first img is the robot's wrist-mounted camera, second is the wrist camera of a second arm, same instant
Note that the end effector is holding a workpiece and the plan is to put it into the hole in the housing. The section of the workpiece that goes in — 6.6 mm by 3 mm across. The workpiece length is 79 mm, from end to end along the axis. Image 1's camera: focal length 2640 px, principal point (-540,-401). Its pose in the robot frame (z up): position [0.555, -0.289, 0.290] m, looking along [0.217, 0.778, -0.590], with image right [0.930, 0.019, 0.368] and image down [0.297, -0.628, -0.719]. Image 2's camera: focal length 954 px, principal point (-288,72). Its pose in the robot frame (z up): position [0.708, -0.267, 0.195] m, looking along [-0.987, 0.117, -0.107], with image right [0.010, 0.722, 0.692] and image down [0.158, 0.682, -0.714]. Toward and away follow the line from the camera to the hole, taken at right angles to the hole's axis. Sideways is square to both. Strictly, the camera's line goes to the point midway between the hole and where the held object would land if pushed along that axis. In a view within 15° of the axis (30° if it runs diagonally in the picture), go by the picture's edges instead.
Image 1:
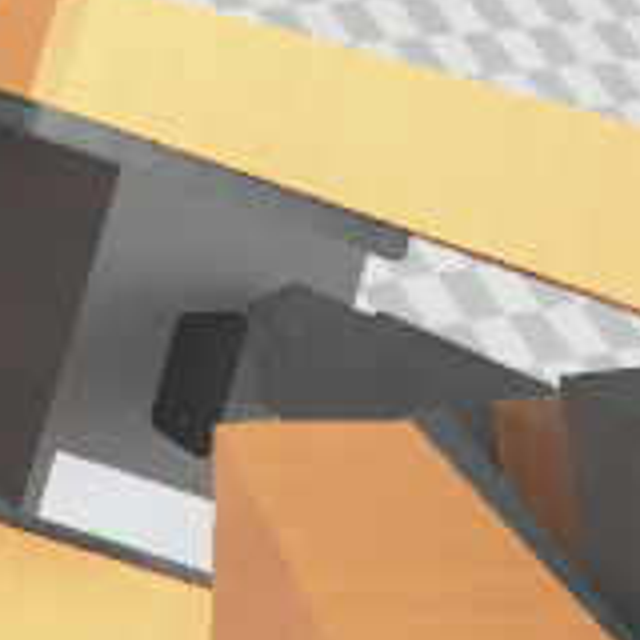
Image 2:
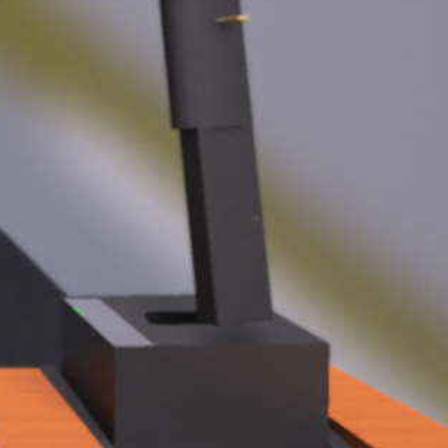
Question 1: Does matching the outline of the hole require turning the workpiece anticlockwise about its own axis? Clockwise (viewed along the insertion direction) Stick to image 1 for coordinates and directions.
No
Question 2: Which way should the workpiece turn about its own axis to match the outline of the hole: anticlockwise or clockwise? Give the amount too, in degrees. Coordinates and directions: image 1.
Clockwise, 24°
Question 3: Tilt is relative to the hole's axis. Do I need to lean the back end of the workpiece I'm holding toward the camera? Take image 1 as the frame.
No.
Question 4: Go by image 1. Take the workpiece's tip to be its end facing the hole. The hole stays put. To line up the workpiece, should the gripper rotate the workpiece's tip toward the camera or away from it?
Rotate the tip 10° toward the camera.
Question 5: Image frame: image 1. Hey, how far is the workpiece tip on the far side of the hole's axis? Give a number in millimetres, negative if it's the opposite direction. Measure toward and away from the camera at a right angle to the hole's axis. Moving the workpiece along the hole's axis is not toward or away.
3.2
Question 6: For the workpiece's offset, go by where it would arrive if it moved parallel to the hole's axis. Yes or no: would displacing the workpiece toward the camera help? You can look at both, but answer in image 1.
Yes
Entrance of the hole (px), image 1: (197,378)
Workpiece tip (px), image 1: (281,352)
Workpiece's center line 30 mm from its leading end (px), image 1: (510,478)
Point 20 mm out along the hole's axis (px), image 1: (404,476)
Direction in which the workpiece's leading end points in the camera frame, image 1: [0.02, 0.12, 0.99]
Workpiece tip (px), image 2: (232,320)
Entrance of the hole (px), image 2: (184,317)
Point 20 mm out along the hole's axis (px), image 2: (185,94)
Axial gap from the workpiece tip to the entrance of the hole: 0.8 mm
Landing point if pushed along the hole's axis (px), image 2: (232,330)
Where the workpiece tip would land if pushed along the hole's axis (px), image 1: (273,348)
